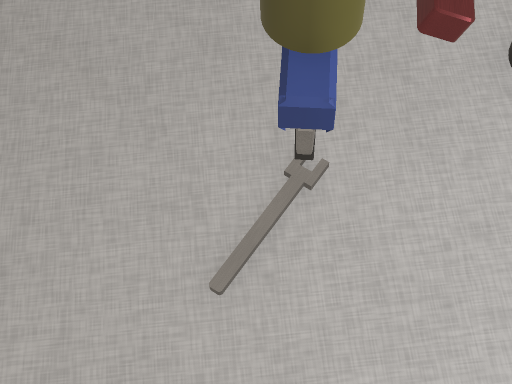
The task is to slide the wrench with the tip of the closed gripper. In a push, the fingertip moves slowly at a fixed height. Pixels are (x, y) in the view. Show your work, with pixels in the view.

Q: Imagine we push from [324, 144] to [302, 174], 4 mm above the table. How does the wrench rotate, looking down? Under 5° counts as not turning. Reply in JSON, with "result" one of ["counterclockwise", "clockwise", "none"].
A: Center of mass: [271, 214]
The line of the push goes through the center of mass.
That leaves almost no lever to turn it.
Answer: {"result": "none"}
